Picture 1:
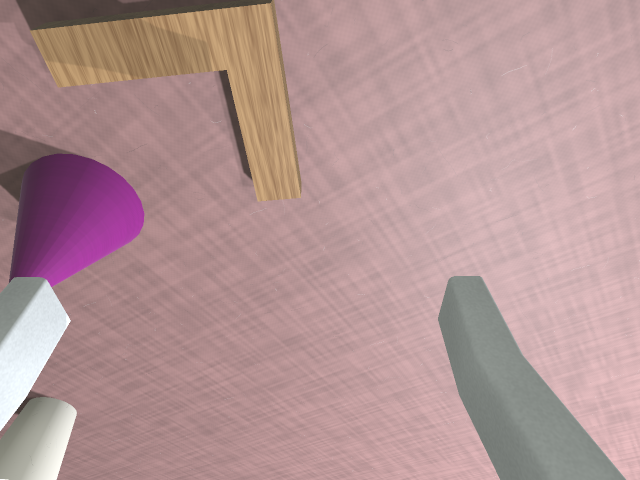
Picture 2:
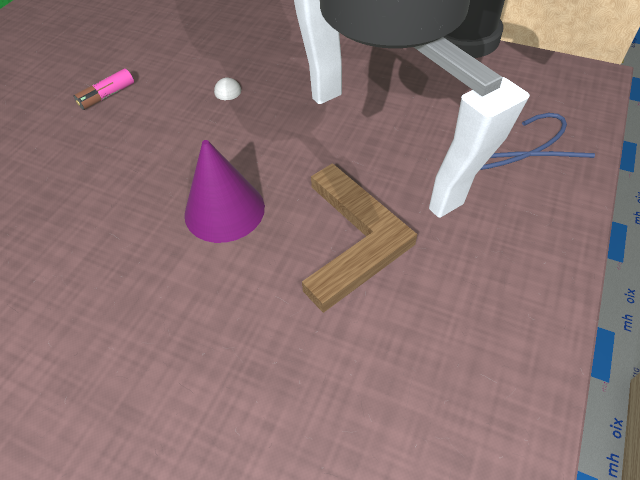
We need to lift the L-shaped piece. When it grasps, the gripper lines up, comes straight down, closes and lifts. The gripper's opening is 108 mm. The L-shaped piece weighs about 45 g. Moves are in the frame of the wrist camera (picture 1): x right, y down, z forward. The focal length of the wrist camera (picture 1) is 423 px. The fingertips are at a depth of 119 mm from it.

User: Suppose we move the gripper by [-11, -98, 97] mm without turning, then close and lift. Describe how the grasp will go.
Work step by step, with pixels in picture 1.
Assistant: Open fingertips: [155, 80] and [366, 80]
Their height above the table: 7 mm
Way in: a finger hits the L-shaped piece at [146, 70].
Answer: A finger hits the L-shaped piece on the way in.
